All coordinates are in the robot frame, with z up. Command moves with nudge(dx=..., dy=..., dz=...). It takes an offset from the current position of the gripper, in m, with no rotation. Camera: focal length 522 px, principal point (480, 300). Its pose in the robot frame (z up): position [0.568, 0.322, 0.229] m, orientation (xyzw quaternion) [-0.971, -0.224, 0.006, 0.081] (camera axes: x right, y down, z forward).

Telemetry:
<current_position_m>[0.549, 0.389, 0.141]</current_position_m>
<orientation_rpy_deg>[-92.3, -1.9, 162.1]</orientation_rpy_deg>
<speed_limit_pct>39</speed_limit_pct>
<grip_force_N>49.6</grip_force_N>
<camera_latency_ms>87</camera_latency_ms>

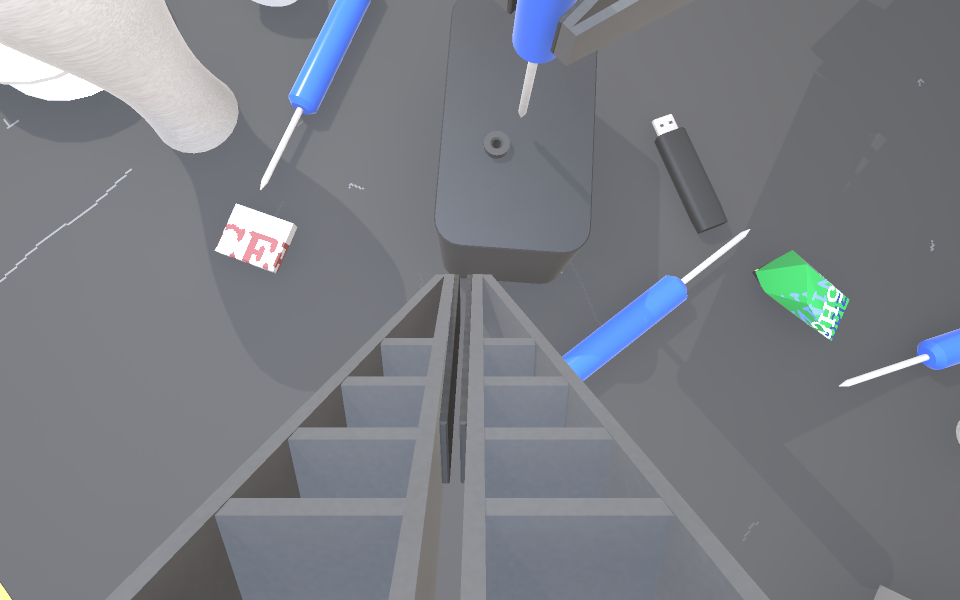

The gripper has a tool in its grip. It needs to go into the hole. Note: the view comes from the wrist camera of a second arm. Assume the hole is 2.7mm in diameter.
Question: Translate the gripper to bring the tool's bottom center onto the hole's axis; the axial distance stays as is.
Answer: nudge(dx=-0.003, dy=-0.008, dz=0.000)

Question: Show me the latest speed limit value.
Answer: 39%
